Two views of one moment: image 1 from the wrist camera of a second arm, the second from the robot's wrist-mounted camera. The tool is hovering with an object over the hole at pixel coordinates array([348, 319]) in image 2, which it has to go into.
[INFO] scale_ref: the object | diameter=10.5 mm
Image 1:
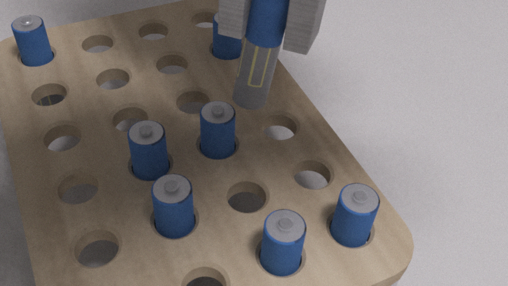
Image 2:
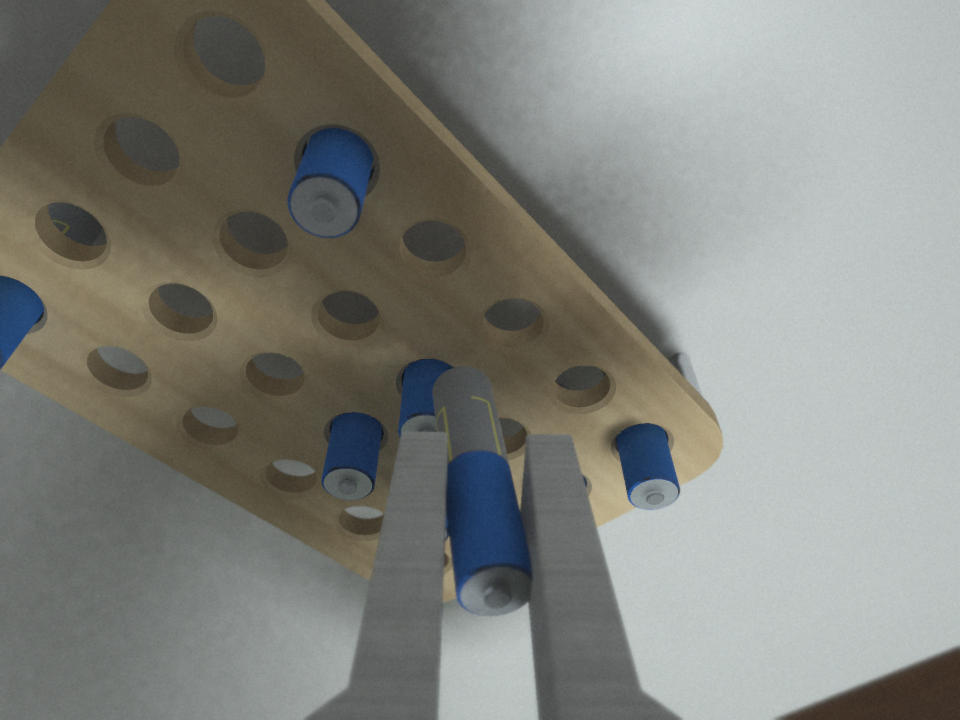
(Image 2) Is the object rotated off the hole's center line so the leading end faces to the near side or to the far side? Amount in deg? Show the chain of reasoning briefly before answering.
Leading end at (461, 389)
30 mm back along its center line: (483, 513)
If it were straight, that would be at (459, 528)
The difference has a component of 15.5 px to the near side
At about 4.33 px/mm, that's 15.5 / 4.33 = 3.6 mm
Its rear end leans asin(3.6 / 30) = 7° that way, so its leading end points to the far side
=> 7 degrees to the far side

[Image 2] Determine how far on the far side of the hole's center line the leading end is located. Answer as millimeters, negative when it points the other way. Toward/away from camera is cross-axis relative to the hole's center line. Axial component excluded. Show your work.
Image 2: leading end at (461, 389), hole at (348, 319)
Image 1: leading end at (248, 99), hole at (193, 100)
Let g be the gap along the axis, d the offset away from image 2's camera, and s the offset to the right in image 2
s ≈ 21.7 mm
In image 2 it looks 7.9 mm out along the axis: 0.62 g + 0.78 d - 0.1 s = 7.9
In image 1 it looks -0.5 mm out along the axis: 0.74 g - 0.58 d - 0.35 s = -0.5
Solving: g = 12.1 mm, d = 3.3 mm
=> 3.3

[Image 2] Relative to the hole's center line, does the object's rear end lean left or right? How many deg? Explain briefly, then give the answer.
Leading end at (461, 389)
30 mm back along its center line: (483, 513)
If it were straight, that would be at (459, 528)
The difference has a component of 20.3 px right
At about 6.83 px/mm, that's 20.3 / 6.83 = 3.0 mm
Its rear end leans asin(3.0 / 30) = 6° that way, so its leading end points left
=> 6 degrees right

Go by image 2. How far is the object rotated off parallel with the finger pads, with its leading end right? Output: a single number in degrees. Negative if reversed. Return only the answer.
-6

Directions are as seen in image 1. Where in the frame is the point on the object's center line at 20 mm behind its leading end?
(261, 44)

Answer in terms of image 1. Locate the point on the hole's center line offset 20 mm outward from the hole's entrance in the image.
(190, 51)

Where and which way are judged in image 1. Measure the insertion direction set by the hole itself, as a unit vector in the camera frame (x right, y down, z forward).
[-0.05, 0.68, 0.73]

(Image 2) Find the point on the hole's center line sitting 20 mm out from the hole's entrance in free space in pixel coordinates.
(332, 394)

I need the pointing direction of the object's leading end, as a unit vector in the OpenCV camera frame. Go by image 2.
[-0.12, -0.56, 0.82]

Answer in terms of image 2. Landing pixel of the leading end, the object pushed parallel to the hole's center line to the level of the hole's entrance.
(462, 346)

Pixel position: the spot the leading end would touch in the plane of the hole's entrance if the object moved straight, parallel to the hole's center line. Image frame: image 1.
(247, 127)
